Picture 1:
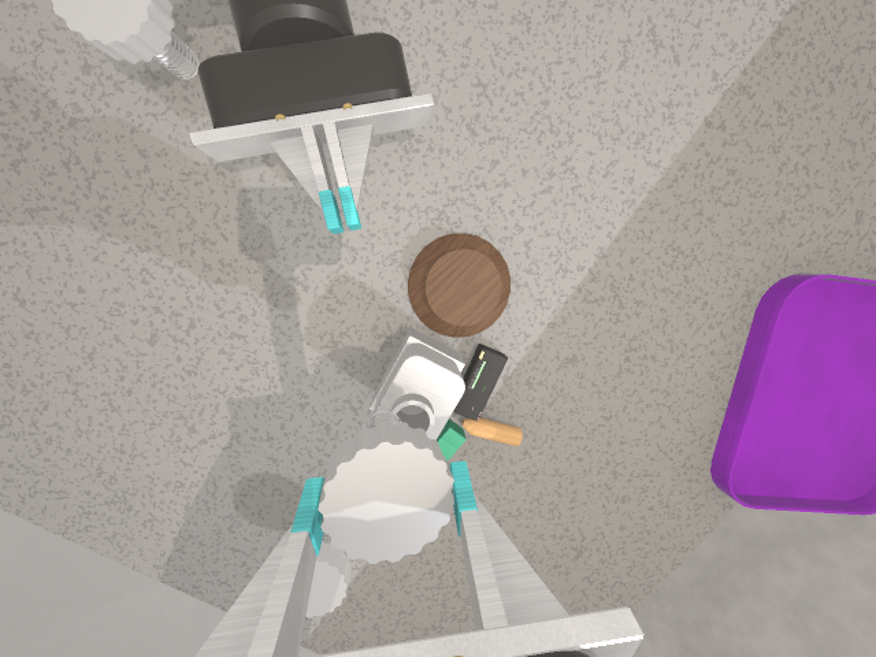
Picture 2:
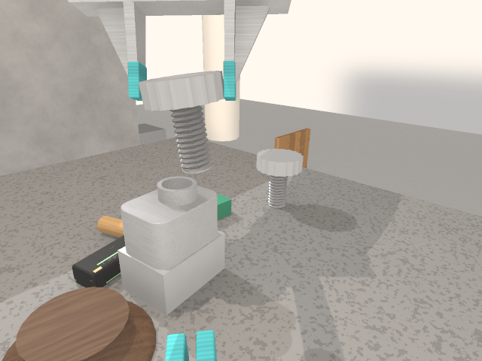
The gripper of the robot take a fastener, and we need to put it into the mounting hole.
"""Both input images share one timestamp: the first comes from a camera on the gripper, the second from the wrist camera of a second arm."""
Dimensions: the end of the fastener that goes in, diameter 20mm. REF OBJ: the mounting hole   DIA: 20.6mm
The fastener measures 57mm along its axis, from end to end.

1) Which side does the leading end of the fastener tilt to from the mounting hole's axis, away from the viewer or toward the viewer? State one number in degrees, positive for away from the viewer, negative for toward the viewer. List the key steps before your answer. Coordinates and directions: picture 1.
If it were straight, the fastener would be seen about 29° from end-on
It's seen about 27° from end-on
Its rear end leans 29 - 27 = 2° toward the viewer, so its leading end points away from the viewer
Answer: 2
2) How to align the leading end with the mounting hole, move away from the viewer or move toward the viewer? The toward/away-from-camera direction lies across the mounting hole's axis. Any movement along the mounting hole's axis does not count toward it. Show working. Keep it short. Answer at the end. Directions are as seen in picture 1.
Picture 1: leading end at (383, 427), mounting hole at (412, 421)
Picture 2: leading end at (197, 168), mounting hole at (177, 183)
Let g be the gap along the axis, d the offset away from picture 1's camera, and s the offset to the right in picture 1
s ≈ -15.4 mm
In picture 1 it looks 2.6 mm out along the axis: 0.46 g + 0.88 d + 0.08 s = 2.6
In picture 2 it looks 8.7 mm out along the axis: 0.93 g + 0.35 d + 0.15 s = 8.7
Solving: g = 12.7 mm, d = -2.3 mm
Answer: Away
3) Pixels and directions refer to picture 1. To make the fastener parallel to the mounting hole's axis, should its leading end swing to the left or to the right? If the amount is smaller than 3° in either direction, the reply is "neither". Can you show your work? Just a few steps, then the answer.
Leading end at (383, 427)
50 mm back along its center line: (389, 491)
If it were straight, that would be at (369, 494)
The difference has a component of 18.7 px to the right
At about 2.71 px/mm, that's 18.7 / 2.71 = 6.9 mm
Its rear end leans asin(6.9 / 50) = 8° that way, so its leading end points to the left
Answer: Right
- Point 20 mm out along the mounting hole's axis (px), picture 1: (411, 440)
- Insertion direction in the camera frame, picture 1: [-0.07, -0.18, 0.98]
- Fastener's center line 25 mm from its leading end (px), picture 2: (190, 130)
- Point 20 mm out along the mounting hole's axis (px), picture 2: (175, 154)
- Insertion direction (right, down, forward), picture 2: [-0.02, 0.93, 0.37]
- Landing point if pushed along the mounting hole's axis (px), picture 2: (197, 187)
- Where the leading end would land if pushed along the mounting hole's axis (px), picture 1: (385, 415)
